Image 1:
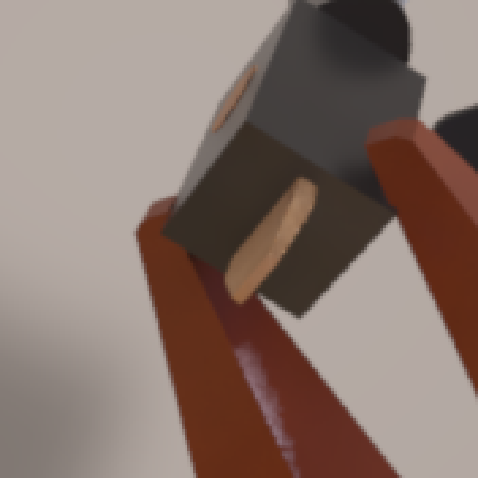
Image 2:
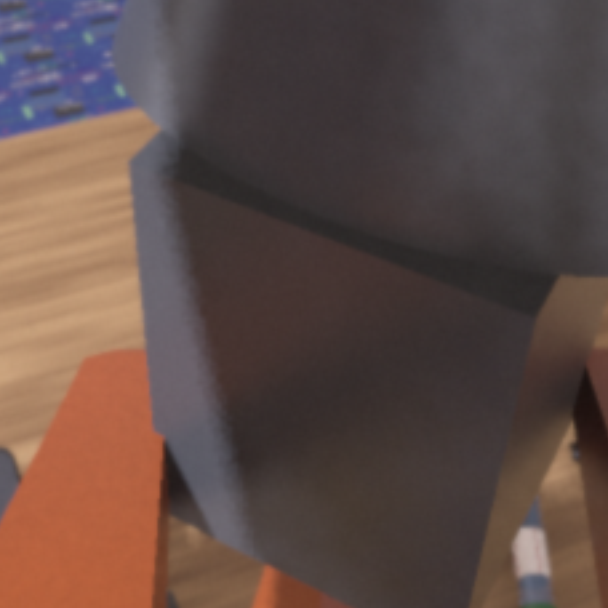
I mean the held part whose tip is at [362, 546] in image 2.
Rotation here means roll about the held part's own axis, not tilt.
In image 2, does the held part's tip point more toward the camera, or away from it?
away

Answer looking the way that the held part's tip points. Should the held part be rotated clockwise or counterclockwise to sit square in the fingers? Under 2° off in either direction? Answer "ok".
counterclockwise

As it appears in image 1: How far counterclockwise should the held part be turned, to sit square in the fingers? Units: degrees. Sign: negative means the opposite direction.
-30
